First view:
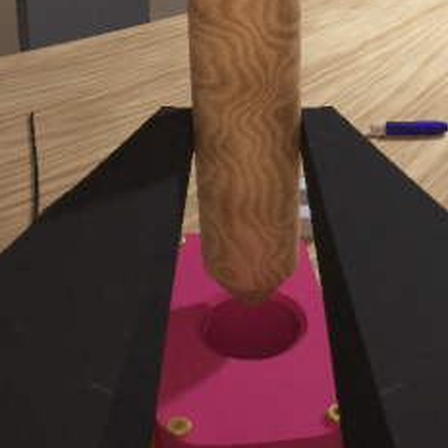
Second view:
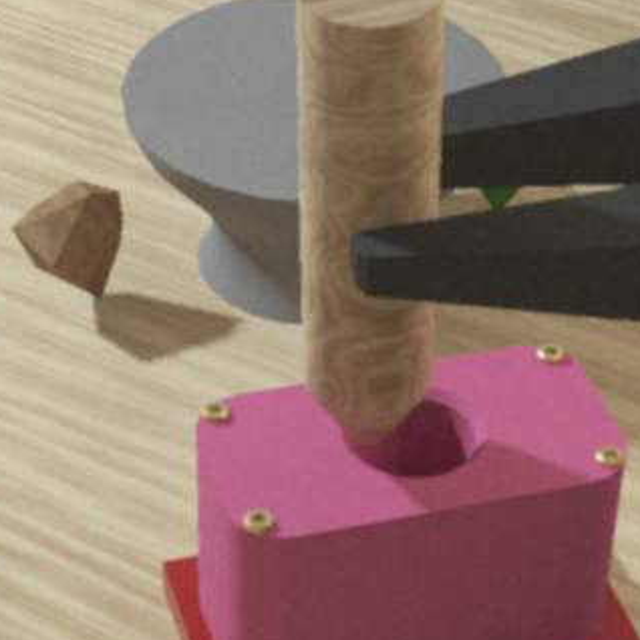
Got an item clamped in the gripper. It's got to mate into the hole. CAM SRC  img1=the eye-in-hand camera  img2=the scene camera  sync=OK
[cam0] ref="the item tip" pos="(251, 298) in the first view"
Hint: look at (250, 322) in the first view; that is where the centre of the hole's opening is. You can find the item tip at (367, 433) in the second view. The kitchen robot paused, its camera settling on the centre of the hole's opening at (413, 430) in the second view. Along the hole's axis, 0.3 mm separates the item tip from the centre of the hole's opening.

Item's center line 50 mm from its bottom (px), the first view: (247, 157)
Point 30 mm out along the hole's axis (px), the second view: (420, 315)
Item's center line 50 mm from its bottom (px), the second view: (368, 240)
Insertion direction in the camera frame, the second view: [0.01, 0.71, 0.71]
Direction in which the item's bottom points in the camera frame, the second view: [0.04, 0.69, 0.72]
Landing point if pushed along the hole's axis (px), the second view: (367, 434)
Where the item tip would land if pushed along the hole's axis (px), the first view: (251, 298)
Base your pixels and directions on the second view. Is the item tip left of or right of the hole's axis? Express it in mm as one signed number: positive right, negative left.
-9.7
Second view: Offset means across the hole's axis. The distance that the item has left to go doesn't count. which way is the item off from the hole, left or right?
left
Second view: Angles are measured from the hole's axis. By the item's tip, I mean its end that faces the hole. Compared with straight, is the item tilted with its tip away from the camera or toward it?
It's tilted with its tip away from the camera.
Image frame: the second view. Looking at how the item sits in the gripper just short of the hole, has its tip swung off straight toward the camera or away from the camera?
Its tip has swung 2° away from the camera.
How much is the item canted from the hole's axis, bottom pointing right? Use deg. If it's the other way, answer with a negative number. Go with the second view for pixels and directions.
2
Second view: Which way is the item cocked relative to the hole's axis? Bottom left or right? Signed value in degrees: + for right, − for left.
2
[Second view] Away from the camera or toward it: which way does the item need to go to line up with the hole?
away
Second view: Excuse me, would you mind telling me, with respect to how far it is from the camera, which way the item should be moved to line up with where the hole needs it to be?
Farther from the camera
